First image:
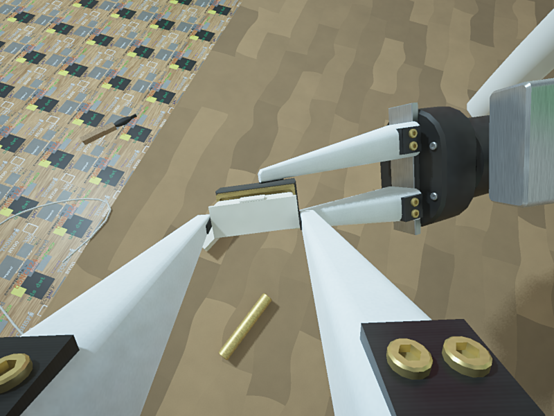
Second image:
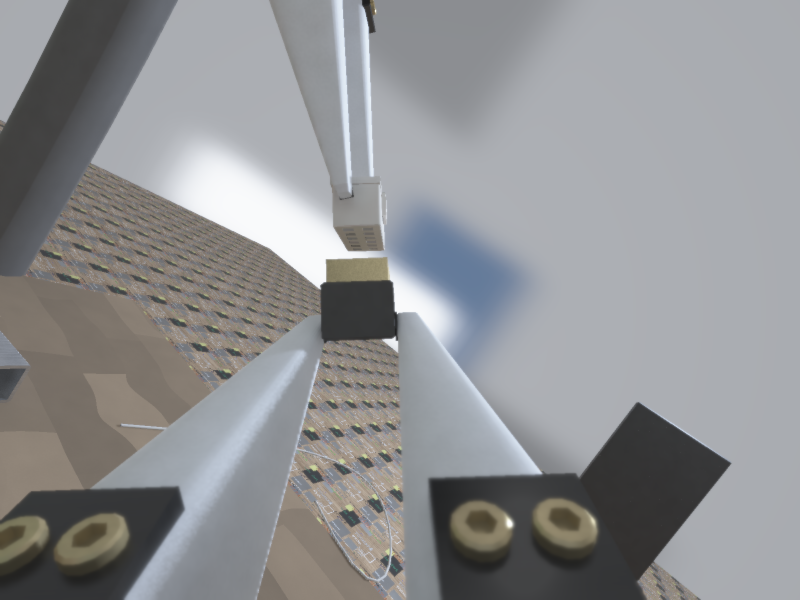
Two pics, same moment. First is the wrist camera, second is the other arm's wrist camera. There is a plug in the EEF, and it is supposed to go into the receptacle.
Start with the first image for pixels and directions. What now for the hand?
It's lined up and straight, so slide it straight in.
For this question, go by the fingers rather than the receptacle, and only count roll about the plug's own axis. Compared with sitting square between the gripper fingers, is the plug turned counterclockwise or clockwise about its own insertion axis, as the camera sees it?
Counterclockwise
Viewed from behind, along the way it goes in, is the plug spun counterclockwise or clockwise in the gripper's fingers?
counterclockwise
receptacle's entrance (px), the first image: [257, 207]
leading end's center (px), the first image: [256, 210]
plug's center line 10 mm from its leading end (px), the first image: [255, 215]
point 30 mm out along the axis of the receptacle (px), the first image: [253, 220]
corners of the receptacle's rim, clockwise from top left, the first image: [218, 198], [291, 188], [295, 216], [223, 225]
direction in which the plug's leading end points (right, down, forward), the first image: [0.00, -0.23, 0.97]
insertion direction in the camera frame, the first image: [0.00, -0.23, 0.97]
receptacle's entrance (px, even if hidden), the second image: [362, 269]
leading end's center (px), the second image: [362, 240]
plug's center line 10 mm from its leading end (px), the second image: [361, 211]
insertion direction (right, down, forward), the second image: [0.03, 1.00, -0.06]
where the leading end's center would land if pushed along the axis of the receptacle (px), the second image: [362, 269]
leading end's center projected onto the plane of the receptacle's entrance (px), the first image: [257, 206]
